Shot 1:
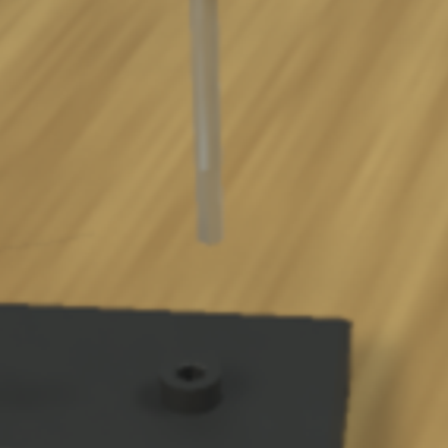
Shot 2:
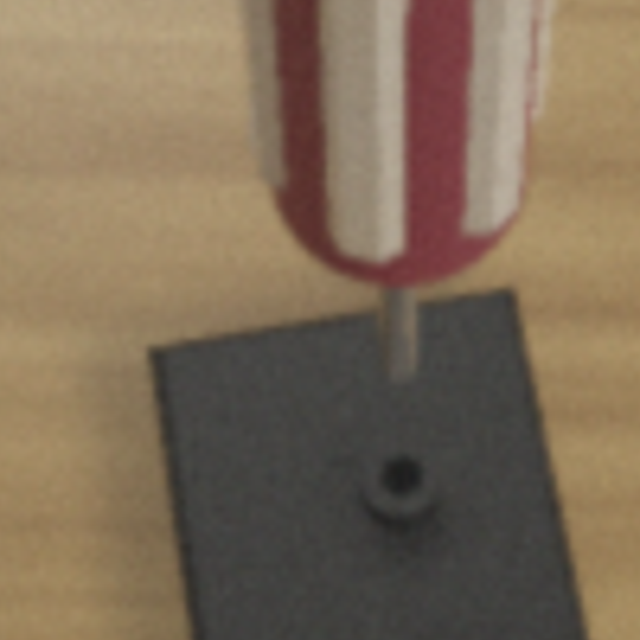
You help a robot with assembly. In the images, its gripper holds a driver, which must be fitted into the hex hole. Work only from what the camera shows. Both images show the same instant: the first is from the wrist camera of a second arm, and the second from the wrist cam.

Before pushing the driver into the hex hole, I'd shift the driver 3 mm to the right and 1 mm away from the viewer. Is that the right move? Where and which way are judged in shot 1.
No. That move goes the wrong way. Move the driver 3 mm to the left and 1 mm away from the viewer. Then push it straight in.
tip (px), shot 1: (210, 239)
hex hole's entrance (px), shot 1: (190, 371)
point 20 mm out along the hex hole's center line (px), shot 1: (185, 229)
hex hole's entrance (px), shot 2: (401, 475)
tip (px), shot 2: (397, 366)
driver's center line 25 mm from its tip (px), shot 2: (397, 246)
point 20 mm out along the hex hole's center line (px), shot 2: (401, 393)
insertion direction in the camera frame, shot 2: [0.00, 0.52, 0.85]
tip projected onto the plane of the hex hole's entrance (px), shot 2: (397, 444)
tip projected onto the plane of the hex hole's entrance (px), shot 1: (214, 374)
